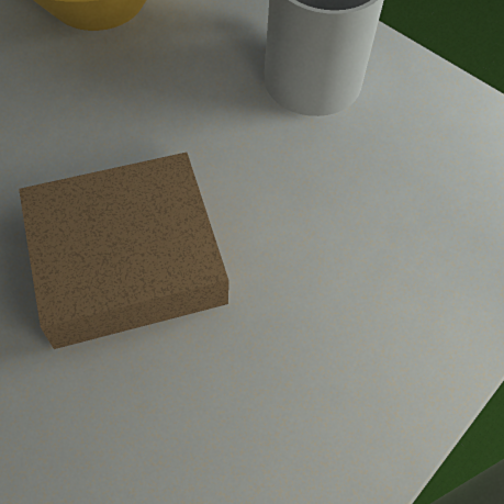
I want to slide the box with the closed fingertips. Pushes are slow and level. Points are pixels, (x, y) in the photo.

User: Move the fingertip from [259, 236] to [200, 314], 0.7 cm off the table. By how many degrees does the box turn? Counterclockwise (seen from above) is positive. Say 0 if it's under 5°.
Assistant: -23
